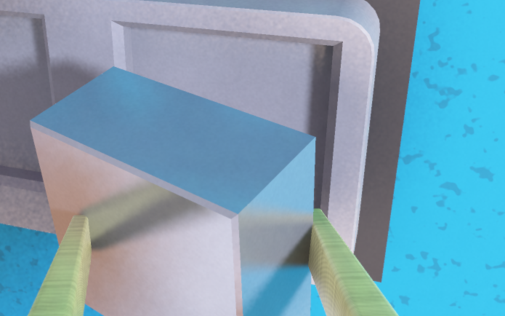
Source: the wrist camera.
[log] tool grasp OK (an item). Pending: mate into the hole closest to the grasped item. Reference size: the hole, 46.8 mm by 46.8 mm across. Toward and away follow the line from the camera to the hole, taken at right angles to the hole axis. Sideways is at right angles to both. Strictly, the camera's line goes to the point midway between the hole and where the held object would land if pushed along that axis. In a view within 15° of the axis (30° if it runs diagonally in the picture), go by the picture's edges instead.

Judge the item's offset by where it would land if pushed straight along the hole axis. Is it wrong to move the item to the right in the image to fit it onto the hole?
Yes
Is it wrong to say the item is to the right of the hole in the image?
No
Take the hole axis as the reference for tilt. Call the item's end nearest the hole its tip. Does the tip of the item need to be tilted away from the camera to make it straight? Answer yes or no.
yes
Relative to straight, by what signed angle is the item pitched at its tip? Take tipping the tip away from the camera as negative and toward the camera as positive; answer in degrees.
+15°
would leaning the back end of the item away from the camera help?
no
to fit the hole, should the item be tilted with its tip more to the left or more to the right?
left
